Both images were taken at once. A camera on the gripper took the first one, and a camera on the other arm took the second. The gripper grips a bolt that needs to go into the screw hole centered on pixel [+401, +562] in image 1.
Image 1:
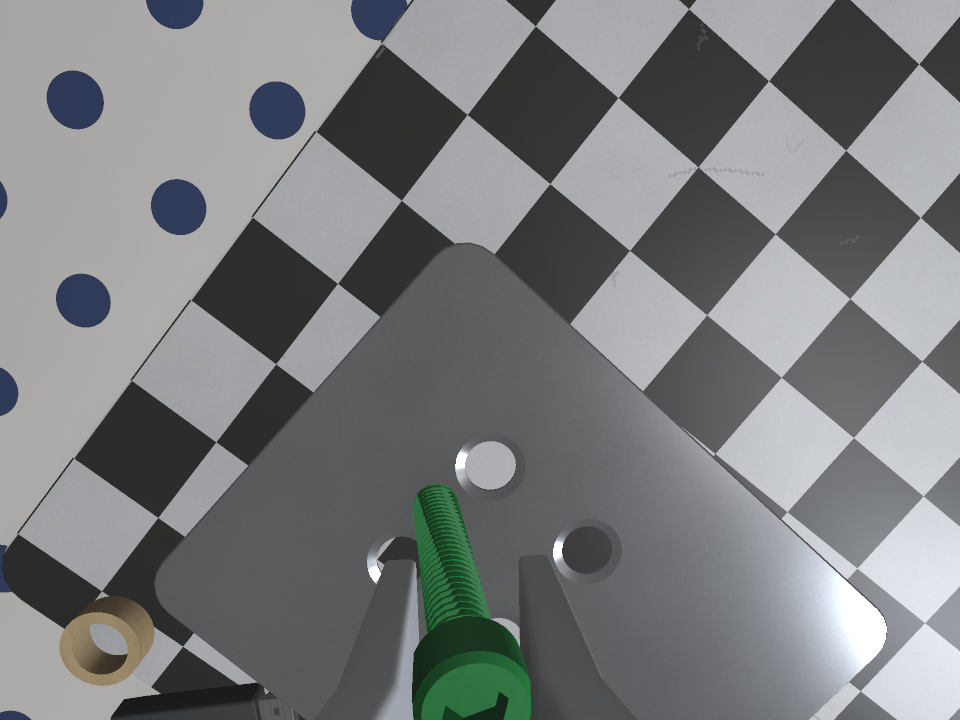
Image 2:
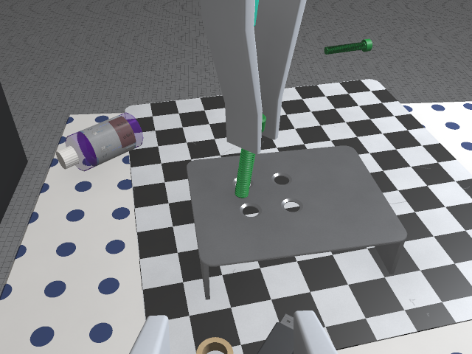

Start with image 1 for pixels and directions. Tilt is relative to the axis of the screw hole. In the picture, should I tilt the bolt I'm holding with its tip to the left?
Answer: No

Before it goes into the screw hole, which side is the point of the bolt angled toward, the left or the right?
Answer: It's angled toward the left.

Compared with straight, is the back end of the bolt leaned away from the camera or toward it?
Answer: Away from the camera

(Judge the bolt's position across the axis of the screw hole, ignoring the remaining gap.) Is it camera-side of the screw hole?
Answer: Yes.

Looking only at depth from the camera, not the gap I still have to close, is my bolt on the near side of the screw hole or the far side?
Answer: It's on the near side.

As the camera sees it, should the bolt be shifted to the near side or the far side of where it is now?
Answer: the far side

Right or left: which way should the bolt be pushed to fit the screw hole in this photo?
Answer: It should be pushed to the left.

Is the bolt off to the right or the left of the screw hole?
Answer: It's off to the right.
